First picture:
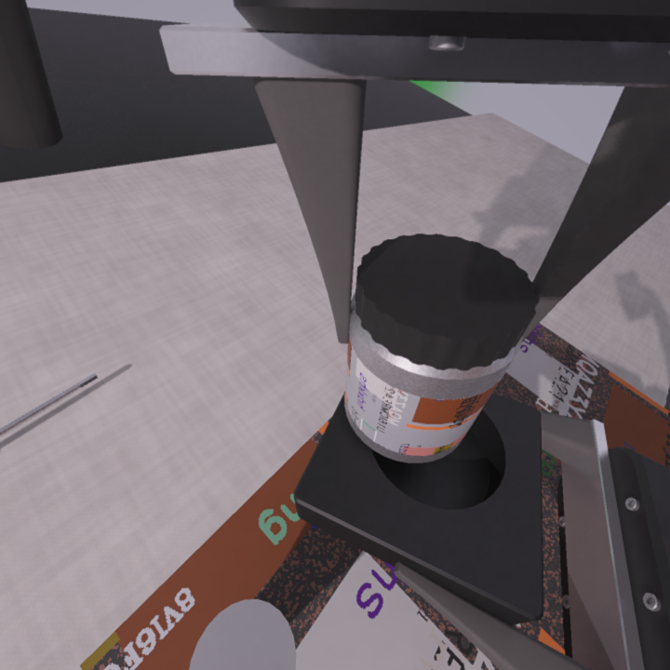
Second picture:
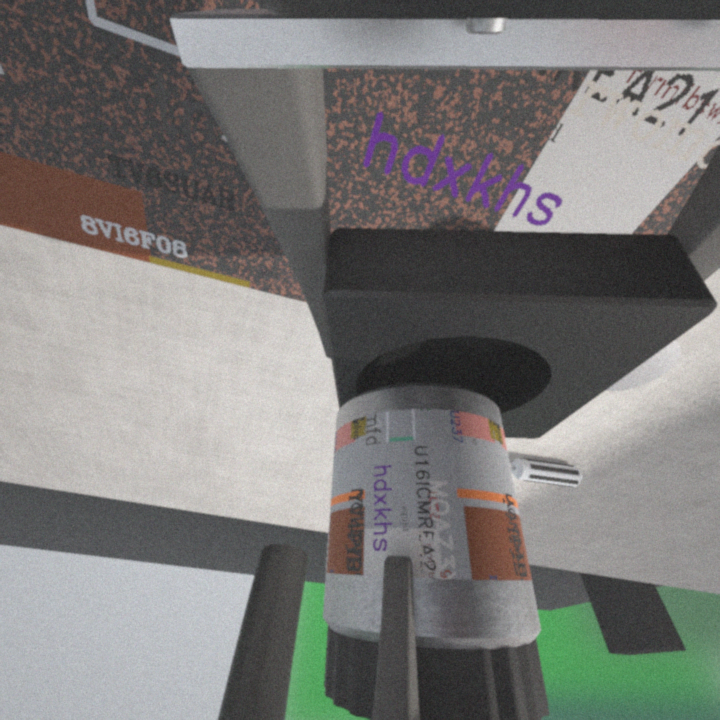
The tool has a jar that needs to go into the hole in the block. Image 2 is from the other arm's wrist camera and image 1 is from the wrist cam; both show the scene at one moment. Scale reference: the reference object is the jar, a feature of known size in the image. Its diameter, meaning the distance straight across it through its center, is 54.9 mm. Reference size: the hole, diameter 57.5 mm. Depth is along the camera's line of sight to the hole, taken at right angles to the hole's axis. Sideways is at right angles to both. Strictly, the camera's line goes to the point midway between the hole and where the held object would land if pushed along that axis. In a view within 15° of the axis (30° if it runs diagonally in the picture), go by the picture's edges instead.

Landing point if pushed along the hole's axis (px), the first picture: (403, 408)
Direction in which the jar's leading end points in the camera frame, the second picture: [0.03, -0.86, 0.51]
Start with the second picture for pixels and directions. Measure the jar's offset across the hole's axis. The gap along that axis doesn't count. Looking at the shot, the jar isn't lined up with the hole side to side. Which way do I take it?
Right
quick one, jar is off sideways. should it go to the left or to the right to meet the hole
to the right
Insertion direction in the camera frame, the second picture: [0.04, -0.86, 0.51]
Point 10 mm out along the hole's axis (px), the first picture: (441, 425)
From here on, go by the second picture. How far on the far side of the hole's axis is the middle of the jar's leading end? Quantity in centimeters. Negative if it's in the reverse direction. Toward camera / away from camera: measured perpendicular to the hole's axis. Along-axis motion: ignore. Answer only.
1.46
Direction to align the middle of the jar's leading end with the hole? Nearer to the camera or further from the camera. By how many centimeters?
1.46 cm nearer
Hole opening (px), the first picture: (435, 437)
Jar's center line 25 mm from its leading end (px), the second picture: (419, 491)
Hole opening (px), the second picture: (448, 388)
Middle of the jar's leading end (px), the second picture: (415, 415)
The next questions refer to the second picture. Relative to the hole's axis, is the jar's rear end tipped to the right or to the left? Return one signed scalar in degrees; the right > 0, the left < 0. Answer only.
1
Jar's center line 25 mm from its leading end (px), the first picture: (414, 371)
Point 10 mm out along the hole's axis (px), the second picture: (451, 419)
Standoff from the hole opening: 0.28 cm
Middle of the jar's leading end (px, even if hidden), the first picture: (404, 405)
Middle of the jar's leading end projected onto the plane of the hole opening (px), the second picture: (415, 408)
